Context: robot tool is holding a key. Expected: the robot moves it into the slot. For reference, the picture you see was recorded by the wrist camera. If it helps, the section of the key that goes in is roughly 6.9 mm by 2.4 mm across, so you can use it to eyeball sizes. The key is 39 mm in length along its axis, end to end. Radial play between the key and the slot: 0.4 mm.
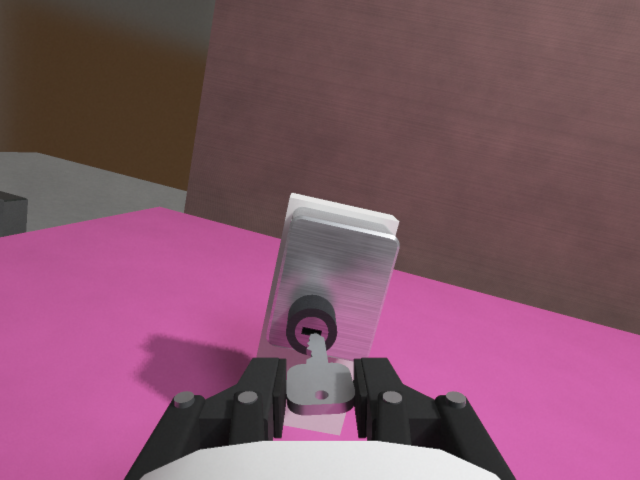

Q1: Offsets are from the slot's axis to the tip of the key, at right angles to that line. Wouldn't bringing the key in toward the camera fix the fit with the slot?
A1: No

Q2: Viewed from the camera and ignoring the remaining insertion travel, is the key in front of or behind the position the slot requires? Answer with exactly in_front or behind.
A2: in_front

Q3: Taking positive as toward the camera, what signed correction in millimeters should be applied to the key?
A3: -3 mm

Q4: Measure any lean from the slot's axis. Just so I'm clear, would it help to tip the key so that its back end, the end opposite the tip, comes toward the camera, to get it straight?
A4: Yes

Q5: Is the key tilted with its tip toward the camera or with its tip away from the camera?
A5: It's tilted 2° with its tip toward the camera.

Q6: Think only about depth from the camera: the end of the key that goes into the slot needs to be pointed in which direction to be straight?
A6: Away from the camera

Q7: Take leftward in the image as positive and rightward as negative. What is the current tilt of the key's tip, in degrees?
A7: 3°

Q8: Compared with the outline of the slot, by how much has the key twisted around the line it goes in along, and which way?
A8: Anticlockwise, 13°.

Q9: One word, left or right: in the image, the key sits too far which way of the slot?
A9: right

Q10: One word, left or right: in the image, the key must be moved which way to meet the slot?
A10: left
